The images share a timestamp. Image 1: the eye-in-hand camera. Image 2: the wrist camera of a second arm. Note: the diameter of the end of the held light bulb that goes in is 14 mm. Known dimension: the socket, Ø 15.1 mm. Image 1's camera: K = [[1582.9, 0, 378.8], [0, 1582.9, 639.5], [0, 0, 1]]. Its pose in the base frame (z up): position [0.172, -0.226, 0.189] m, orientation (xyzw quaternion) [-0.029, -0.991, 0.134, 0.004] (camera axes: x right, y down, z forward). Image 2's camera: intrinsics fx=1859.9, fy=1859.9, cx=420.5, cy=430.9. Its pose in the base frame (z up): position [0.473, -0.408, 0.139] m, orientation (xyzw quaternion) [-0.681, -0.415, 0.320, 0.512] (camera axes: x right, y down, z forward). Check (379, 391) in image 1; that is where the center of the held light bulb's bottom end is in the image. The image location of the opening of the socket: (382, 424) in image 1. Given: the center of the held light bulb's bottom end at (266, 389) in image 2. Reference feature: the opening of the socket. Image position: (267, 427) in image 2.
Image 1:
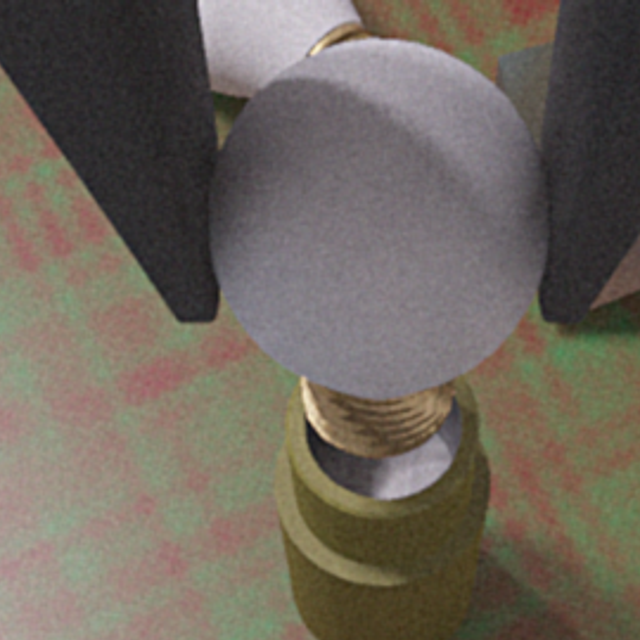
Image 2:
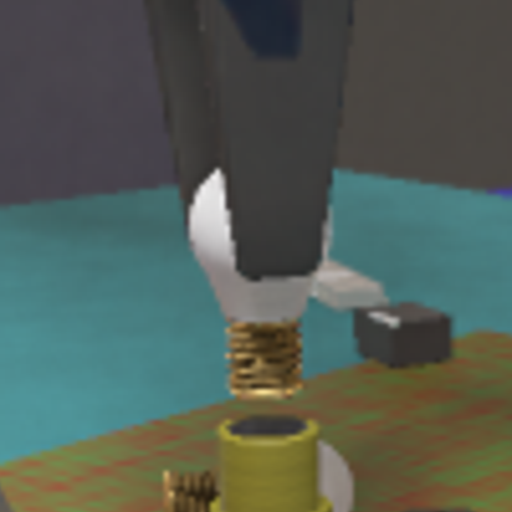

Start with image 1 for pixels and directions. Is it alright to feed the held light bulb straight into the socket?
Yes. It's lined up and straight, so push it straight in.
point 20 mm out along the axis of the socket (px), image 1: (383, 329)
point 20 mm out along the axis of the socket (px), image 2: (264, 319)
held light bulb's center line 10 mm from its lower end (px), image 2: (264, 336)
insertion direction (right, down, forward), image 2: [0.01, 0.96, 0.27]
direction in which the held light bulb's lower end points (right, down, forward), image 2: [0.01, 0.96, 0.27]
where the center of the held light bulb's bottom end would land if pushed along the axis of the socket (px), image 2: (267, 427)
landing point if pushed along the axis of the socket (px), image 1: (379, 422)
